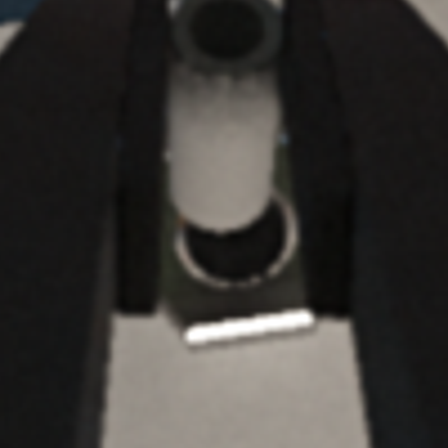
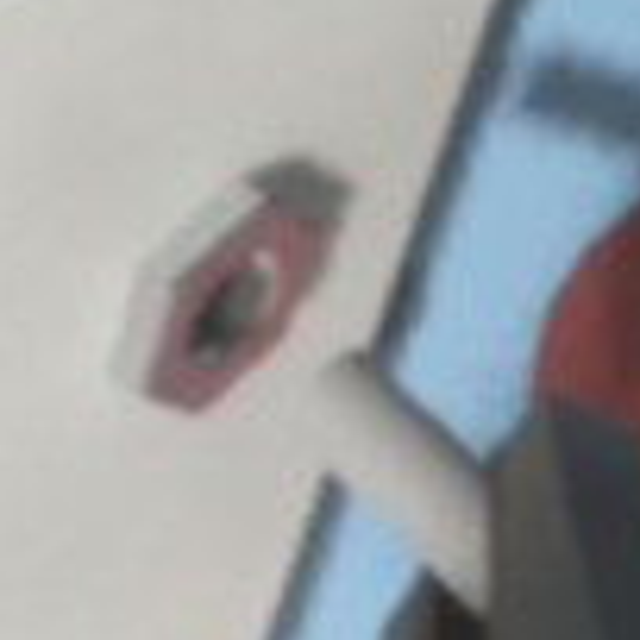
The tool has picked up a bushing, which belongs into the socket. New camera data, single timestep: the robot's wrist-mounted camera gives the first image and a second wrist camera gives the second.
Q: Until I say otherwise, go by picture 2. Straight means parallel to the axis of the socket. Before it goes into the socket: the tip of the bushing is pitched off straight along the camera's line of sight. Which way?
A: Toward the lens
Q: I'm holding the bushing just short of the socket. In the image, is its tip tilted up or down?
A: Up
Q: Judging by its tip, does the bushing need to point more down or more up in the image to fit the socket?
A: down
